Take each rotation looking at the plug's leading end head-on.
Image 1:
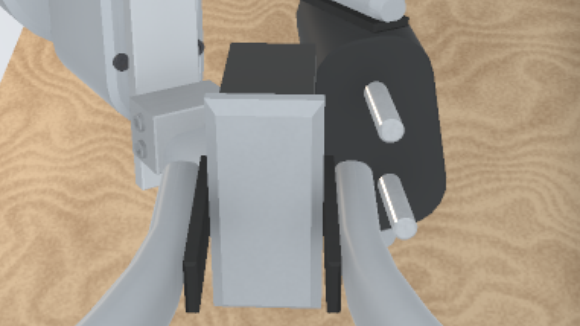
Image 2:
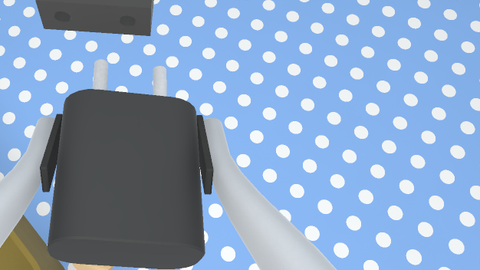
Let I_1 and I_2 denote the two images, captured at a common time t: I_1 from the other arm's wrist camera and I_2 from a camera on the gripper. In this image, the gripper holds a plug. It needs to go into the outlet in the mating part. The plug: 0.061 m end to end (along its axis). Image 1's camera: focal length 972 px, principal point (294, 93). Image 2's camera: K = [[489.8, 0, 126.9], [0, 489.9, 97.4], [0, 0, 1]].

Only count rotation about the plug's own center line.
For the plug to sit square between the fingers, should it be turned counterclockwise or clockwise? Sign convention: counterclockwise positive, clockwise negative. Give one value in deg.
-9
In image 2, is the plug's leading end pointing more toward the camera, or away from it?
away
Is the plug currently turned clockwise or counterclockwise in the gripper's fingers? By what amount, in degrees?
9° counterclockwise
